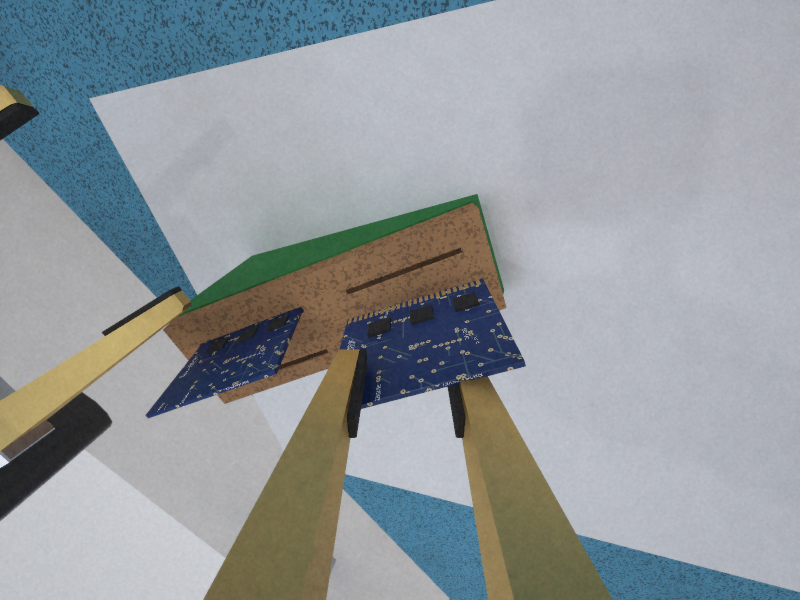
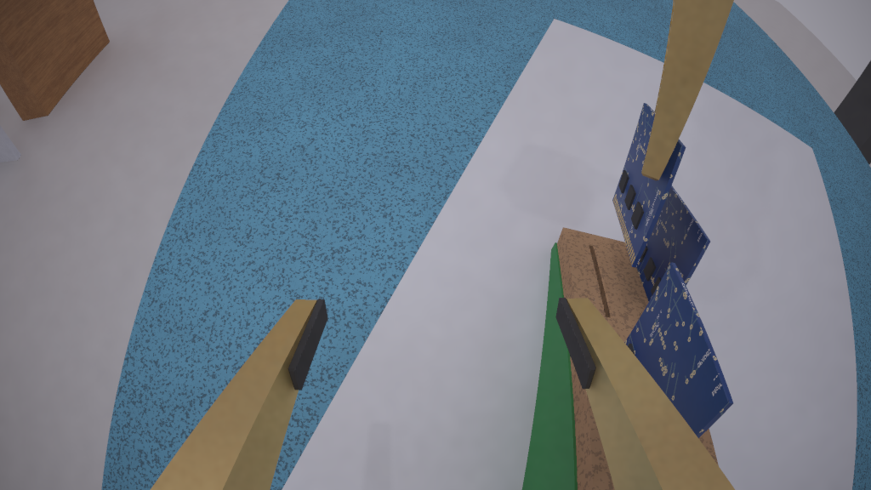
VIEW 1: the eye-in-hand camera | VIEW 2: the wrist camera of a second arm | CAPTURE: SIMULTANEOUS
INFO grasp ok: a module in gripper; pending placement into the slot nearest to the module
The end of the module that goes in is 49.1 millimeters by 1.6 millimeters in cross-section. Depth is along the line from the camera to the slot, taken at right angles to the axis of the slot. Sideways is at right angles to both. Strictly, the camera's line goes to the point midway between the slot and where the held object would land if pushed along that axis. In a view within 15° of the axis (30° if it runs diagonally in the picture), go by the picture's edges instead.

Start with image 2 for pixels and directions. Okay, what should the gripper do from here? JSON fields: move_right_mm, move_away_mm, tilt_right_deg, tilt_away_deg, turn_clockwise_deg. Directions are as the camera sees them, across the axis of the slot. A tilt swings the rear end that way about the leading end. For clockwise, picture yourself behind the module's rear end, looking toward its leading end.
{"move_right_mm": -0.9, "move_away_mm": -3.0, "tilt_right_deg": 1, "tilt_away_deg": 3, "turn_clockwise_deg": -2}

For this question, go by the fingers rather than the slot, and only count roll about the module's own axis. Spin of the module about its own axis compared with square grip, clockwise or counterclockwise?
counterclockwise
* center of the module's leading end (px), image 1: [414, 301]
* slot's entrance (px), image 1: [402, 272]
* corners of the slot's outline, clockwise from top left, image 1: [345, 290], [460, 248], [462, 252], [347, 295]
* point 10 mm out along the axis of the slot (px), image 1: [404, 282]
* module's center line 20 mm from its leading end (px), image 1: [415, 330]
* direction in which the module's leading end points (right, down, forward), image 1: [0.01, -0.44, 0.90]
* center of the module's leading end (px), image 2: [623, 230]
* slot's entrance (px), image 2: [599, 276]
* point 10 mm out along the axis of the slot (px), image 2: [608, 258]
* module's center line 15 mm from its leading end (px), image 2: [635, 198]
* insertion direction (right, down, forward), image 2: [-0.14, 0.81, 0.57]
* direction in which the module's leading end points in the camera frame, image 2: [-0.10, 0.80, 0.59]
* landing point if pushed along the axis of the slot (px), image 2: [603, 274]
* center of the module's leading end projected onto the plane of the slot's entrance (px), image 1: [410, 274]
